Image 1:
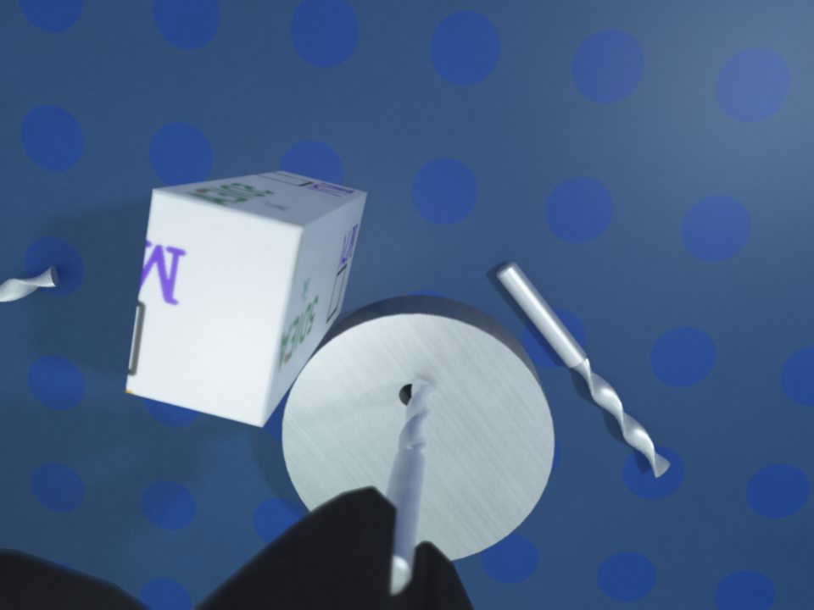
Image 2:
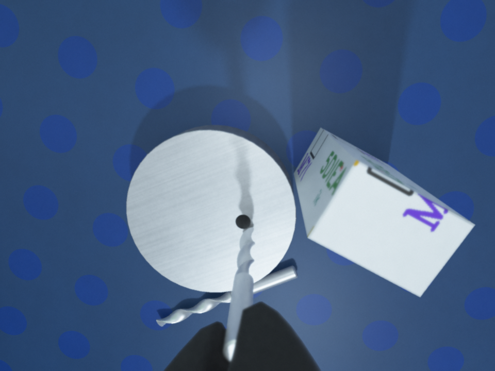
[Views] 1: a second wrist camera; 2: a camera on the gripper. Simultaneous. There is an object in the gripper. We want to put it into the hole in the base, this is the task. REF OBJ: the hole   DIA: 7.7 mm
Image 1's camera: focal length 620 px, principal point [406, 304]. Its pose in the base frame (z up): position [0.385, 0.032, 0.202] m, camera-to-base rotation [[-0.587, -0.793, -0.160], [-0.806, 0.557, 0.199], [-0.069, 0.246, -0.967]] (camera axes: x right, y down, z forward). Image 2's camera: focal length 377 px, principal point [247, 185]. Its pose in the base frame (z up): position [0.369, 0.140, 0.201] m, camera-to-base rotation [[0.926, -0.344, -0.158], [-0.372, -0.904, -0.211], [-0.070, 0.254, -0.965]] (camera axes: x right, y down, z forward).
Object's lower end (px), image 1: [424, 386]
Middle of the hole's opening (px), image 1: [411, 395]
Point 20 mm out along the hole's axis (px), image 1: [407, 423]
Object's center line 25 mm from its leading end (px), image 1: [418, 418]
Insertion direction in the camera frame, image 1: [0.07, -0.25, 0.97]
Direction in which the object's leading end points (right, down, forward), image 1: [0.09, -0.22, 0.97]
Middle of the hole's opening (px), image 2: [243, 221]
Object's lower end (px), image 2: [248, 232]
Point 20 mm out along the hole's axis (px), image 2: [239, 237]
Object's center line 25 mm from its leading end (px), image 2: [246, 253]
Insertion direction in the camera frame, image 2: [0.07, -0.25, 0.96]
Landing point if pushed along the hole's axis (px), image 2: [248, 231]
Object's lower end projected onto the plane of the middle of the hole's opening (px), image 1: [424, 383]

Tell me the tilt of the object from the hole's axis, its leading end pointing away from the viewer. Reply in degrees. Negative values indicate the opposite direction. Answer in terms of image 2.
1

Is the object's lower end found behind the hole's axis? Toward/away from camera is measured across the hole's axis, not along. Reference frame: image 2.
Yes

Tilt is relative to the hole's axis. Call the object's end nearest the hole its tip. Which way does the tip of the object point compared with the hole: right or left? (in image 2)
Left

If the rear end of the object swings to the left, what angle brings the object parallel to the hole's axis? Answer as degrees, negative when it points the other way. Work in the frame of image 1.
-2

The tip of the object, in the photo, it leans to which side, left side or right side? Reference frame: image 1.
right
